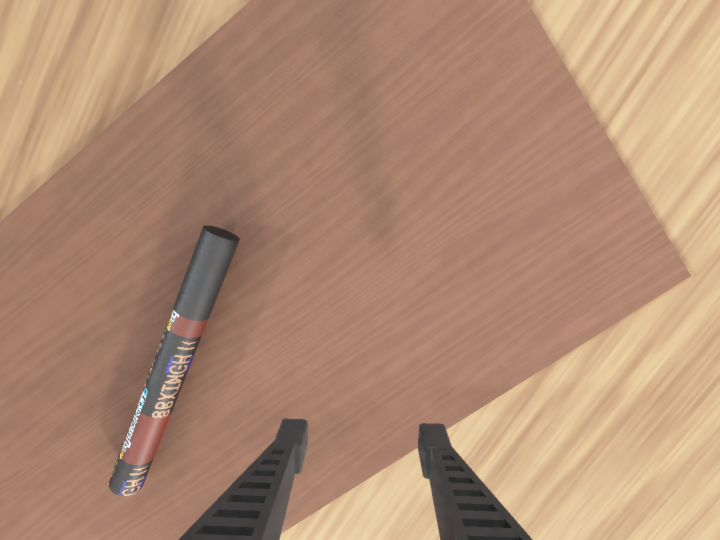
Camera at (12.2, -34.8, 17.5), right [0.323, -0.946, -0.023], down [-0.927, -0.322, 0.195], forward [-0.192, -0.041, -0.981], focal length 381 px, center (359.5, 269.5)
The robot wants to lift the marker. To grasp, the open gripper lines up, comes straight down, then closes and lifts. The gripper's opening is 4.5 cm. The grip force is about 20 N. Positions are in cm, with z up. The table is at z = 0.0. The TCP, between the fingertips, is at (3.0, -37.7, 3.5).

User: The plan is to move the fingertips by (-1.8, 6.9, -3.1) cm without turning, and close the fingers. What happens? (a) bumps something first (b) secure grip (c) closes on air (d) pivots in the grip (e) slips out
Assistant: a

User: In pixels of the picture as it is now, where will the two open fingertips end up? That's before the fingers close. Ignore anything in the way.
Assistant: (173, 383) and (264, 386)

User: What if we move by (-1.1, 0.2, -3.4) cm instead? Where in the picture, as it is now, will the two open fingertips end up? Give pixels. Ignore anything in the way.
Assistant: (308, 408) and (397, 411)
